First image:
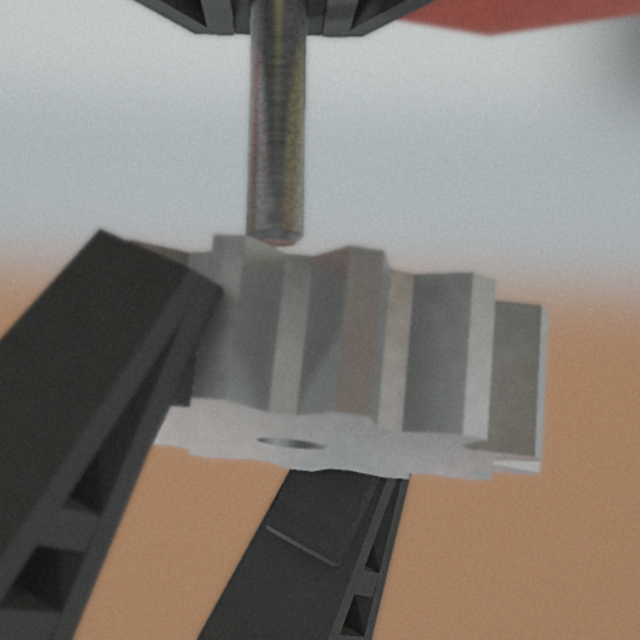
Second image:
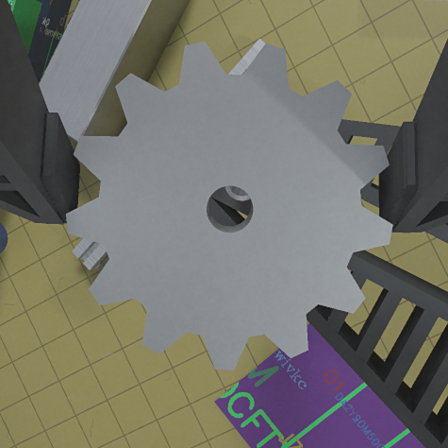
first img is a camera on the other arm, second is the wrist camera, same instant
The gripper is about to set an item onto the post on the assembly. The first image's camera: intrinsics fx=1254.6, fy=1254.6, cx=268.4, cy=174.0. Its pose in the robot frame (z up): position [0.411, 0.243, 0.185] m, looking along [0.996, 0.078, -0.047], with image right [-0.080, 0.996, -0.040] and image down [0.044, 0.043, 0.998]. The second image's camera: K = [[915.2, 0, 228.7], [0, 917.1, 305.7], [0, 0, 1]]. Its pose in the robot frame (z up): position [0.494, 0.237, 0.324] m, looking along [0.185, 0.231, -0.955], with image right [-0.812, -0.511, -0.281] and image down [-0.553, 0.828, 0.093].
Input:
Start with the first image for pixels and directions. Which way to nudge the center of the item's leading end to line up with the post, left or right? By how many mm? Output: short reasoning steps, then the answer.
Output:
Leading end at (306, 305), post at (274, 243)
Gap along the axis ≈ 5.9 mm
Pushed straight on, it lands at (306, 243)
Its miss has a component of 32.2 px right
Scale that way ≈ 10.55 px/mm
Offset = 32.2 / 10.55 = 3.1 mm
Answer: Left, 3.1 mm
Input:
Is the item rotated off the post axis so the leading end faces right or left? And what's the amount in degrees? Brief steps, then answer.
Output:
Leading end at (306, 305)
10 mm back along its center line: (294, 412)
If it were straight, that would be at (305, 414)
The difference has a component of 10.3 px left
At about 10.97 px/mm, that's 10.3 / 10.97 = 0.9 mm
Its rear end leans asin(0.9 / 10) = 5° that way, so its leading end points right
Answer: Right, 5°
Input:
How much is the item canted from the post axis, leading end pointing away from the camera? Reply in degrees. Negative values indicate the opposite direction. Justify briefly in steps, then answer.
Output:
If it were straight, the item would be seen about 81° from end-on
It's seen about 77° from end-on
Its rear end leans 81 - 77 = 4° toward the camera, so its leading end points away from the camera
Answer: 4
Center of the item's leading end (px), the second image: (229, 204)
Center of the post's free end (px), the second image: (241, 183)
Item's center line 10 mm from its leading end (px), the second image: (229, 208)
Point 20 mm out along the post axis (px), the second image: (228, 195)
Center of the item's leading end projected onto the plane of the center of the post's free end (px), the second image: (233, 200)
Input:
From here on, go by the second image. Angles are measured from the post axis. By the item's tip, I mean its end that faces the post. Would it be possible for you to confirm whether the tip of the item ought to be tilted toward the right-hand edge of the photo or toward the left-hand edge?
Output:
It ought to be tilted toward the right-hand edge.
